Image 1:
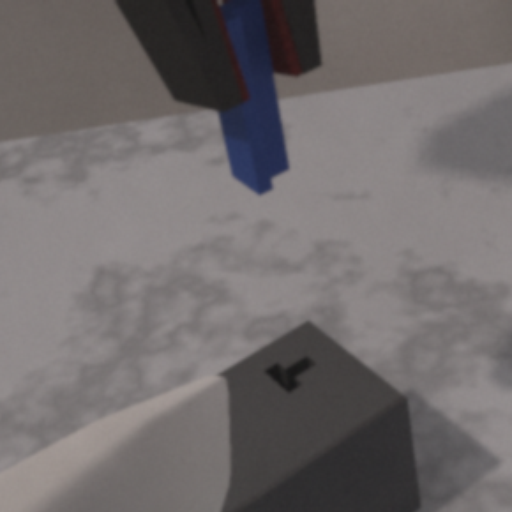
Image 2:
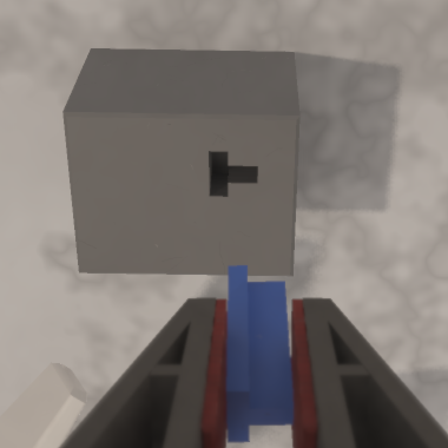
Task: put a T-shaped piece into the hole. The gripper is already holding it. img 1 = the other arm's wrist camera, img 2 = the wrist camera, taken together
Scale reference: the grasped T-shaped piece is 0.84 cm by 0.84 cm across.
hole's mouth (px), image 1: (294, 370)
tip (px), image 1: (265, 176)
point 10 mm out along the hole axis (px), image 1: (284, 334)
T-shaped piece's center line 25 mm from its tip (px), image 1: (238, 34)
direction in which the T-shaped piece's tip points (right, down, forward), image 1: [0.05, 0.66, 0.75]
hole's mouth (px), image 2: (233, 174)
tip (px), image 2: (256, 289)
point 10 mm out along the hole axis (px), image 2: (232, 198)
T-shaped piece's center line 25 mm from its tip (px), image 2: (259, 394)
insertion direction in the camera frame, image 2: [0.00, -0.57, 0.82]
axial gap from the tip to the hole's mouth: 43.4 mm
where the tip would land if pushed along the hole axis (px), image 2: (257, 168)
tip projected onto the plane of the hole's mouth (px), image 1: (307, 357)
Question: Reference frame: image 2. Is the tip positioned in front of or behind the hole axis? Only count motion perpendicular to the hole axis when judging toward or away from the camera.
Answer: in front
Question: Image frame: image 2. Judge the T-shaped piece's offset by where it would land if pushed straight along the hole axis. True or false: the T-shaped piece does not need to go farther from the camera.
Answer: False
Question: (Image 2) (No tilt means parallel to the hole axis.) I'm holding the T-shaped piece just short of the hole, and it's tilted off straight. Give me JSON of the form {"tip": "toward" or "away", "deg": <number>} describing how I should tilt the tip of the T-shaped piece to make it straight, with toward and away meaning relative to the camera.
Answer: {"tip": "away", "deg": 2}
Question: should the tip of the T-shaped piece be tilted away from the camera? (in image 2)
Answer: yes
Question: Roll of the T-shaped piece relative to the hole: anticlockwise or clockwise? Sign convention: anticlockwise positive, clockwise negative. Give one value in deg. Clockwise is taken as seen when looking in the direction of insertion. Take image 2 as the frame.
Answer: 1
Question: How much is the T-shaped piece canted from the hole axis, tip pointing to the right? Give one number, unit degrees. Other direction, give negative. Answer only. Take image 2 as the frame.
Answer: -1
